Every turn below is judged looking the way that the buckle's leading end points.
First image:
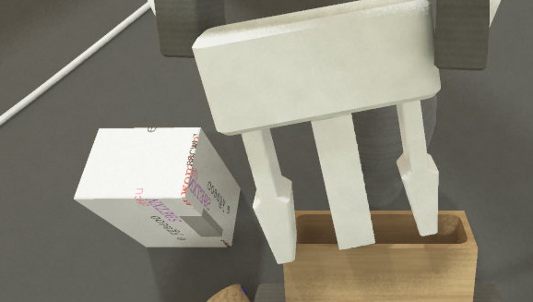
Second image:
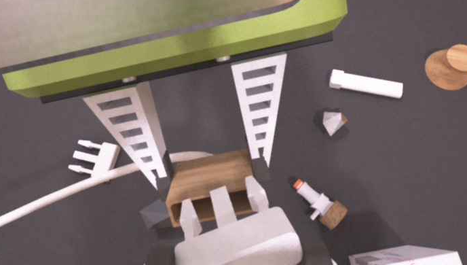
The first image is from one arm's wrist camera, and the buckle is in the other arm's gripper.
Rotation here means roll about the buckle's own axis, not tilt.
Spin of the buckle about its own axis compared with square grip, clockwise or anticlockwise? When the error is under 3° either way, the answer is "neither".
Anticlockwise

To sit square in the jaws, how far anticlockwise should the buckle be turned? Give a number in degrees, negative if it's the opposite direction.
-17

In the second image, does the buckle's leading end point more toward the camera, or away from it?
Away
